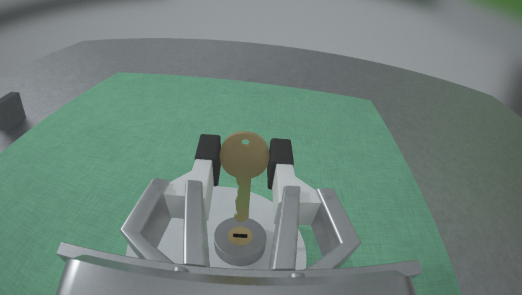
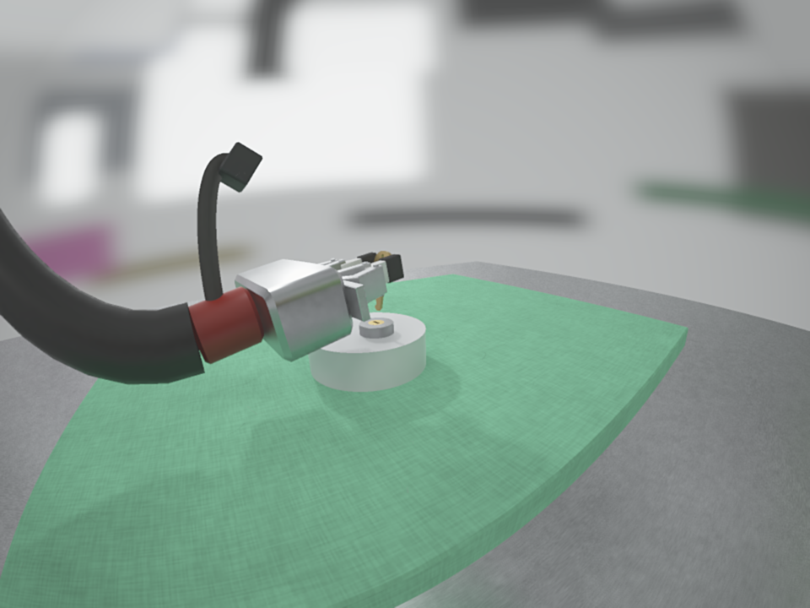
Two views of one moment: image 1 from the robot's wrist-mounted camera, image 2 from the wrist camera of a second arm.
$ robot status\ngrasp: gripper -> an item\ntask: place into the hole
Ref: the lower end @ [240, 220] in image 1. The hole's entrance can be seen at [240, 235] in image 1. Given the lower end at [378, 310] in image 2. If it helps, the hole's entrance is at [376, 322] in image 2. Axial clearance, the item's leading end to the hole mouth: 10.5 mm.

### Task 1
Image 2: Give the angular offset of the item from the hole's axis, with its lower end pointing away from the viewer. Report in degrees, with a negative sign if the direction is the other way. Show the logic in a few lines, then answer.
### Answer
If it were straight, the item would be seen about 75° from end-on
It's seen about 81° from end-on
Its back end leans 81 - 75 = 6° away from the viewer, so its lower end points toward the viewer
=> -6
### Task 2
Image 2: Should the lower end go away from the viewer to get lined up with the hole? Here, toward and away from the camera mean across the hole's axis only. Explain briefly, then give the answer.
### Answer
Image 2: lower end at [378, 310], hole at [376, 322]
Image 1: lower end at [240, 220], hole at [240, 235]
Let g be the gap along the axis, d the offset away from image 2's camera, and s the offset to the right in image 2
s ≈ 2.4 mm
In image 2 it looks 10.5 mm out along the axis: 0.95 g + 0.3 d = 10.5
In image 1 it looks -0.1 mm across the axis (right is positive): -0.83 d + 0.56 s = -0.1
Solving: g = 10.5 mm, d = 1.7 mm
=> no
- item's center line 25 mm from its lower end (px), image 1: [242, 183]
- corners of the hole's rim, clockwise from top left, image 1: [233, 233], [247, 234], [247, 238], [232, 237]
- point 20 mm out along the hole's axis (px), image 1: [241, 213]
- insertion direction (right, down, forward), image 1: [-0.08, 0.83, 0.55]
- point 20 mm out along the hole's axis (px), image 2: [374, 300]
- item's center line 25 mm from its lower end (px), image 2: [381, 282]
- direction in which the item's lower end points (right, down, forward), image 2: [-0.12, 0.98, 0.13]
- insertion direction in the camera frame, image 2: [0.03, 0.97, 0.25]
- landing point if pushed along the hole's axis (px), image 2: [378, 321]
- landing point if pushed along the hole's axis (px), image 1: [240, 232]
